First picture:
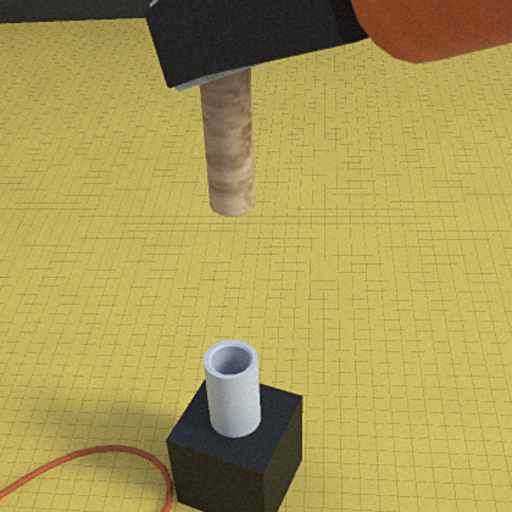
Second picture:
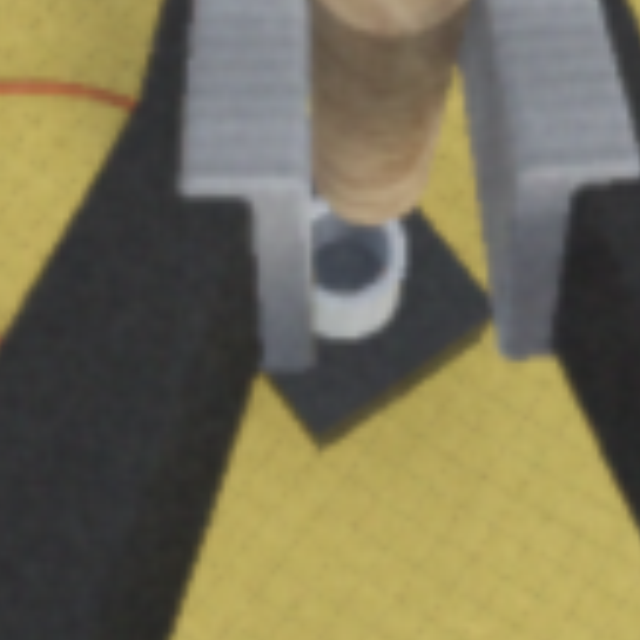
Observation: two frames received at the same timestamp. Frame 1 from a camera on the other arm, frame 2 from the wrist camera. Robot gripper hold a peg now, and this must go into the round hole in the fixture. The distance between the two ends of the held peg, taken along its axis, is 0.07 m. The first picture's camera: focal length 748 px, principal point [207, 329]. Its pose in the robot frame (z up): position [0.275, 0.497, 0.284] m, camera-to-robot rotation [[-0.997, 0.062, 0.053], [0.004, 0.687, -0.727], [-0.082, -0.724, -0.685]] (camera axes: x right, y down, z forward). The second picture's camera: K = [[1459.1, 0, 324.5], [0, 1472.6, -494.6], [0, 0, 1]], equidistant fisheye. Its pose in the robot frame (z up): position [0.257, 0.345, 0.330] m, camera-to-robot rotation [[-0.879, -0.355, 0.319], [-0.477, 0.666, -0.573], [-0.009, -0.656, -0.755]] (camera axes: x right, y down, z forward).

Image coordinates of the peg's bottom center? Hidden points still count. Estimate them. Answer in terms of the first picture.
[232, 206]
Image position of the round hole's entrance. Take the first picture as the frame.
[230, 358]
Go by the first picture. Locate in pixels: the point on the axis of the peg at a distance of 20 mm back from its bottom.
[229, 149]
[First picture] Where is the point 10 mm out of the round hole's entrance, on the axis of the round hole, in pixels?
[228, 340]
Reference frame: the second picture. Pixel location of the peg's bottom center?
[370, 170]
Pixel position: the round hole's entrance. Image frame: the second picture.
[344, 249]
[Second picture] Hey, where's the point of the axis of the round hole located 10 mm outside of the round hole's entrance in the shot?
[344, 237]
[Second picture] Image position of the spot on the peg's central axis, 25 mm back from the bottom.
[376, 111]
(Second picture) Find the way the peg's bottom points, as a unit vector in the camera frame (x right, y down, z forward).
[0.00, 0.66, 0.75]
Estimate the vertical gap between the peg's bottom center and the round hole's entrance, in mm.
71.2
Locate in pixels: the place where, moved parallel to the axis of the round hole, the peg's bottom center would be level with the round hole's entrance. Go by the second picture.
[362, 277]
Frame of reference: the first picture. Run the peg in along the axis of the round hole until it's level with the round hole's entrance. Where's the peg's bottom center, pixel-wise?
[243, 363]
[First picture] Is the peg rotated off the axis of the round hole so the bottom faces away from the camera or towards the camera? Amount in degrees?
0.3 degrees towards
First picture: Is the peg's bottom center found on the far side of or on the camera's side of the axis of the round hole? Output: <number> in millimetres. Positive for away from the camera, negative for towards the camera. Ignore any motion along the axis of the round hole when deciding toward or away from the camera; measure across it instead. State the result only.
-3.1
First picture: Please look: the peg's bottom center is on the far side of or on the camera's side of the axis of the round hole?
Camera's side
